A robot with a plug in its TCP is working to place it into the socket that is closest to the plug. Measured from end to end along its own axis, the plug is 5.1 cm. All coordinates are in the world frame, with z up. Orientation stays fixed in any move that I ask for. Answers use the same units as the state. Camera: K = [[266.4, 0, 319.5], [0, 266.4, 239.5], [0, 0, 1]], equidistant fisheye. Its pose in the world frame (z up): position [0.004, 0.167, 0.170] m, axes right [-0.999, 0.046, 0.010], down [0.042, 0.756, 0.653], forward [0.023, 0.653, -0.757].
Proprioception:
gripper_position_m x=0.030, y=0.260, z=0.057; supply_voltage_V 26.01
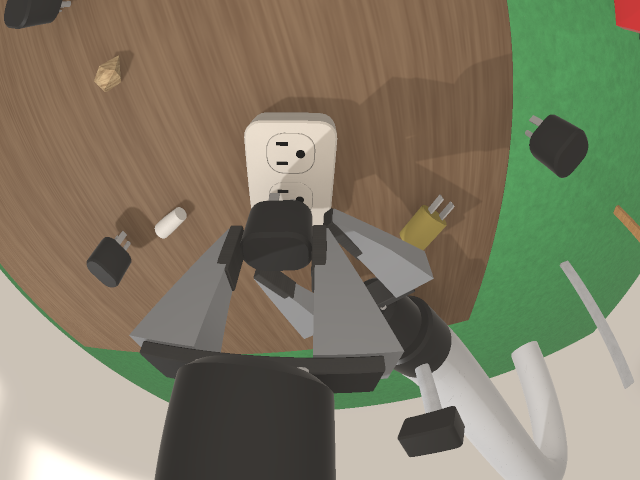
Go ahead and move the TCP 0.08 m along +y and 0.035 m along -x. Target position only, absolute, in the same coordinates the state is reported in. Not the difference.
x=-0.005, y=0.340, z=0.057

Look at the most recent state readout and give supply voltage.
26.01 V

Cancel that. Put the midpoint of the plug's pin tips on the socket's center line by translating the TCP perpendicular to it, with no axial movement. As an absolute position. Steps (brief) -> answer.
Now at x=0.030, y=0.260, z=0.057
Move by x=-0.005, y=-0.001, z=0.000
x: 0.030 - 0.005 = 0.025
y: 0.260 - 0.001 = 0.259
z: 0.057 + 0.000 = 0.057
Final answer: x=0.025, y=0.259, z=0.057
